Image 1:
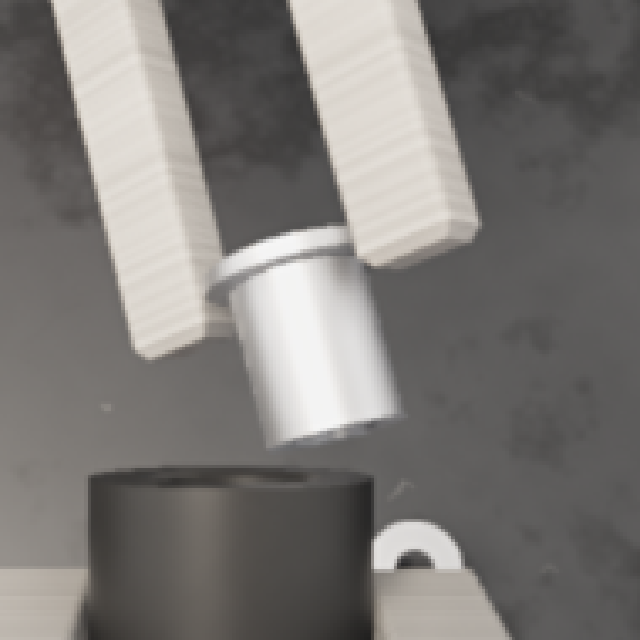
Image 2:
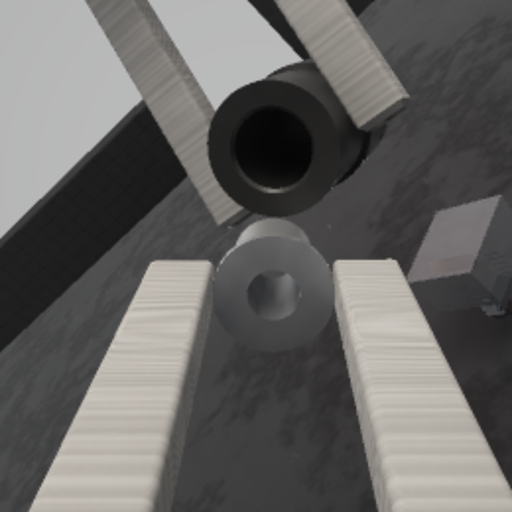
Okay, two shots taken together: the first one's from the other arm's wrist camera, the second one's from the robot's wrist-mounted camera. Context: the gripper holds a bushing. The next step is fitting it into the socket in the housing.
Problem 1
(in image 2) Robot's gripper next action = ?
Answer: Swing the bushing's rear end 16.9° left, pivoting on its leading end. Shift the bushing 1.6 mm left and 23.1 mm up in the image. Then guide it straight in.
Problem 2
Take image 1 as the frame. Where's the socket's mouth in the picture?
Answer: (230, 476)
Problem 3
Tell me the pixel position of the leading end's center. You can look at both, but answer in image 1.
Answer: (336, 434)
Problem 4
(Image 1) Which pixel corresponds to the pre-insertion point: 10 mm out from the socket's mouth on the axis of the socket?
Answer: (230, 382)
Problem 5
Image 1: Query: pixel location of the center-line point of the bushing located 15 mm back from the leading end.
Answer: (306, 318)
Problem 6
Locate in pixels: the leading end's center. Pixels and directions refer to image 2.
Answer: (273, 256)
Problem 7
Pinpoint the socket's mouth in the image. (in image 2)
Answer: (271, 150)
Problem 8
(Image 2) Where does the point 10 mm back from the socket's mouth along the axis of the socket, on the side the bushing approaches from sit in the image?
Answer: (257, 159)
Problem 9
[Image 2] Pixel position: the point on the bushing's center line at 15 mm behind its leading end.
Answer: (273, 280)
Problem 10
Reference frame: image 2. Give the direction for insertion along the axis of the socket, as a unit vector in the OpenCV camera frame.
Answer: [0.31, -0.22, 0.92]
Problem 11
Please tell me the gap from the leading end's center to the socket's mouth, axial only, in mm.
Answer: 3.6
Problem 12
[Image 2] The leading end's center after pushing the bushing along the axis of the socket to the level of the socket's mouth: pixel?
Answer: (278, 251)
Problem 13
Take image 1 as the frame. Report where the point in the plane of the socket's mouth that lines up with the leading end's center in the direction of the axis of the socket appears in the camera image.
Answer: (336, 463)
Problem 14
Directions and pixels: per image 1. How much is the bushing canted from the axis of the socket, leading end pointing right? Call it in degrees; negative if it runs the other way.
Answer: +14.2
